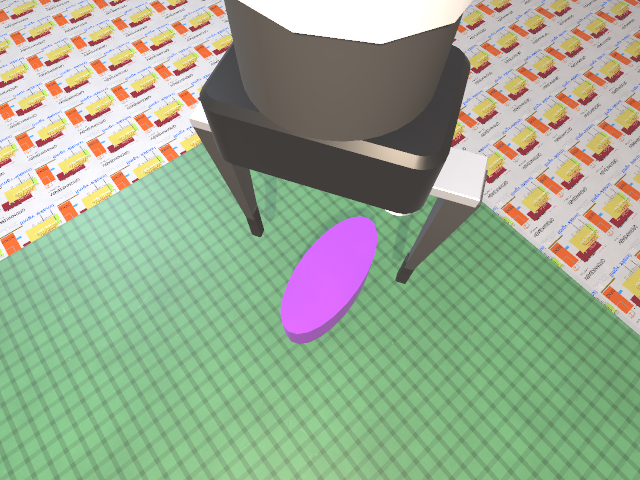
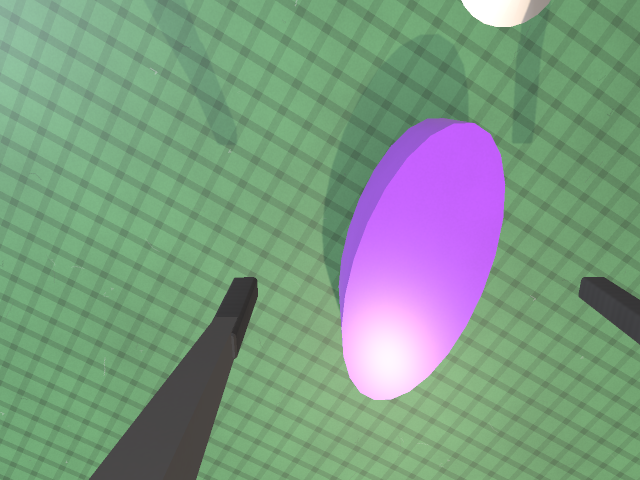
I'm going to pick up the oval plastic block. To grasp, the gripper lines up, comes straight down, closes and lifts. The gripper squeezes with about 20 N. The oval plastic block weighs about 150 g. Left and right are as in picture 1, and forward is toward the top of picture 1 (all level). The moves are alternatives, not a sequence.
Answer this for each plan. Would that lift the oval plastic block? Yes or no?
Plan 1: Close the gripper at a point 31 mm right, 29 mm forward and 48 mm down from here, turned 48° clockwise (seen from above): No
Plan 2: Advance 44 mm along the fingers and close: Yes
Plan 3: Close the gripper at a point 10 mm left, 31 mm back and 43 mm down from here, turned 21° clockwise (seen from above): Yes
